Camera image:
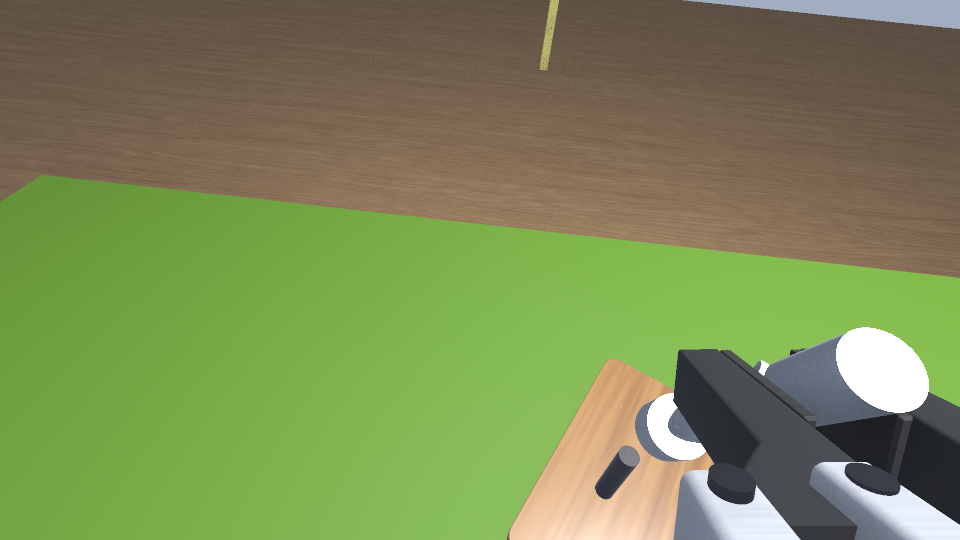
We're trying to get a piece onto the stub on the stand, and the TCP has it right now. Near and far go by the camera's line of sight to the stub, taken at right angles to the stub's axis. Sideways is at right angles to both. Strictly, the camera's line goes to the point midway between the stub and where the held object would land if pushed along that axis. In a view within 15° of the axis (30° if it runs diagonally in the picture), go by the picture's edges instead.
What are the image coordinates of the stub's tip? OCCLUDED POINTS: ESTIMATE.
(629, 455)
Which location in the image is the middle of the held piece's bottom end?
(664, 429)
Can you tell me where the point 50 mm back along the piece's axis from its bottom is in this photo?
(752, 404)
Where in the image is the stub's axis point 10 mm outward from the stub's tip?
(638, 443)
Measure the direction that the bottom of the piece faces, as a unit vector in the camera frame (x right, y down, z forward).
[0.02, 0.43, 0.90]
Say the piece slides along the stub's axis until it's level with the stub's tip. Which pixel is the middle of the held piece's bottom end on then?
(632, 470)
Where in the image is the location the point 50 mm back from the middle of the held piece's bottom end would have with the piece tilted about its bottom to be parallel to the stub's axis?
(744, 329)
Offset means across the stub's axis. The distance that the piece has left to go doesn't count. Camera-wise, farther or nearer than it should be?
Nearer
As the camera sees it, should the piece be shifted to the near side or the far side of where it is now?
the far side
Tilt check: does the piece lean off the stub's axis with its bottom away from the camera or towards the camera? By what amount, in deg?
away, 18 deg
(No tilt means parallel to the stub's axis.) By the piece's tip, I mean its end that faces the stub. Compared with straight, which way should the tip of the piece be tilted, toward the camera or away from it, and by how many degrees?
Toward the camera, 18°
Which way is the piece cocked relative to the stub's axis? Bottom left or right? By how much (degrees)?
left, 11 deg
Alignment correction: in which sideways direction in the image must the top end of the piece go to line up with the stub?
Left
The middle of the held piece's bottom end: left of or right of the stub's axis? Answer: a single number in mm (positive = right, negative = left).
3.5
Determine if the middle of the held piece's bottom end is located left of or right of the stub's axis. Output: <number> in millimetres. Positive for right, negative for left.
3.5
